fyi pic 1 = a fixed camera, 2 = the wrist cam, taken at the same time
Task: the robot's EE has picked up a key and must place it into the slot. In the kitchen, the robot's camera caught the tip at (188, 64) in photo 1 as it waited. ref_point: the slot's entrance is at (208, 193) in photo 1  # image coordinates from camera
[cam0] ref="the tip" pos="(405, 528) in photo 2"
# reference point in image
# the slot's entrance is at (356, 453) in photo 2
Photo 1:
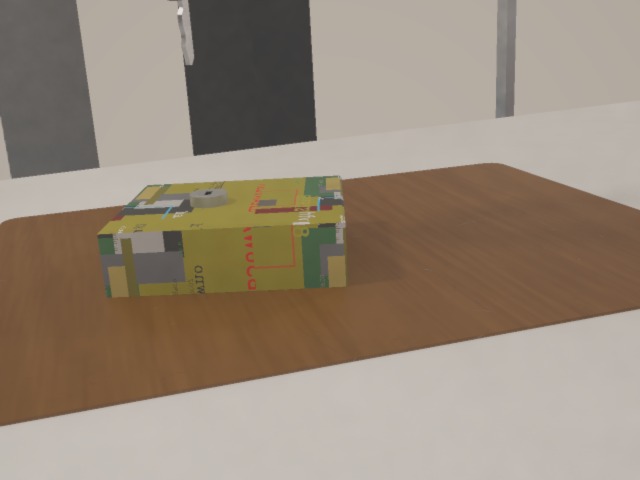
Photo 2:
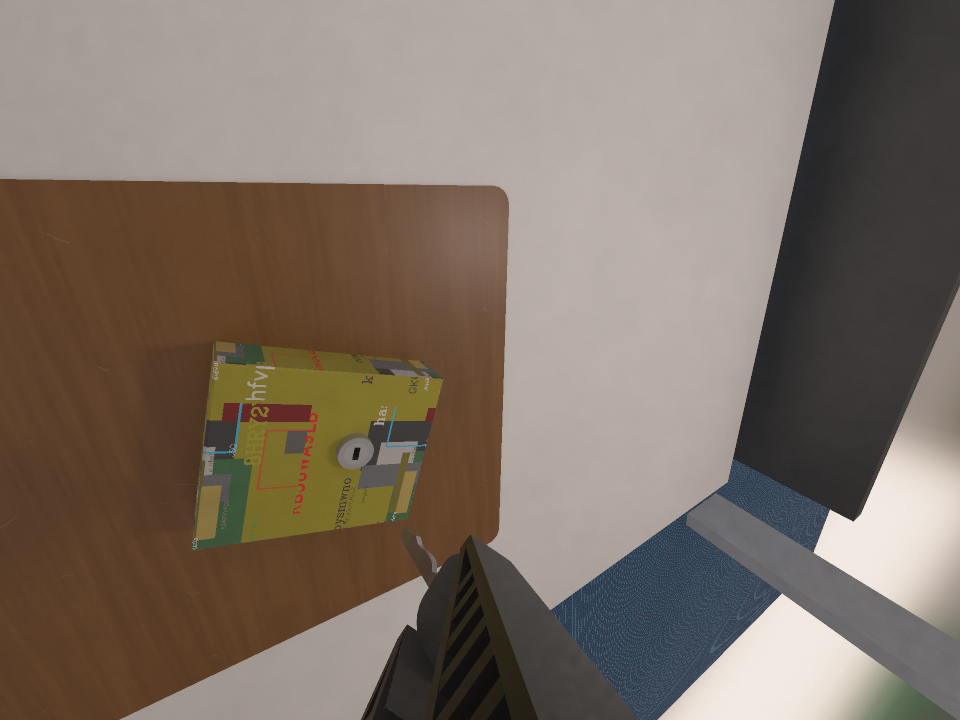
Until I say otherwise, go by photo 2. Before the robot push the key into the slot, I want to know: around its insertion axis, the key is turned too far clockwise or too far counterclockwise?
Too far clockwise
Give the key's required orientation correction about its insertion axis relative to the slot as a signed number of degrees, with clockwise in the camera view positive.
-22.5°
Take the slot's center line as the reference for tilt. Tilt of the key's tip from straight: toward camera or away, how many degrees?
Away, 2.5°
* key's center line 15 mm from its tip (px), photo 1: (184, 29)
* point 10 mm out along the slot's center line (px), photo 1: (206, 171)
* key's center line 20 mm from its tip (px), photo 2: (427, 565)
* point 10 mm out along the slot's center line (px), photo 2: (362, 464)
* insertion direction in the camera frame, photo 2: [-0.51, -0.33, 0.79]
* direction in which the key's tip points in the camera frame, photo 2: [-0.52, -0.28, 0.80]
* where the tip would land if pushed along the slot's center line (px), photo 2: (362, 450)
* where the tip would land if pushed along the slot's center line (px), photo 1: (202, 194)
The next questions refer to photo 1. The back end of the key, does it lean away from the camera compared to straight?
No
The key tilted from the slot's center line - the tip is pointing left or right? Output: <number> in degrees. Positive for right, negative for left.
0.5
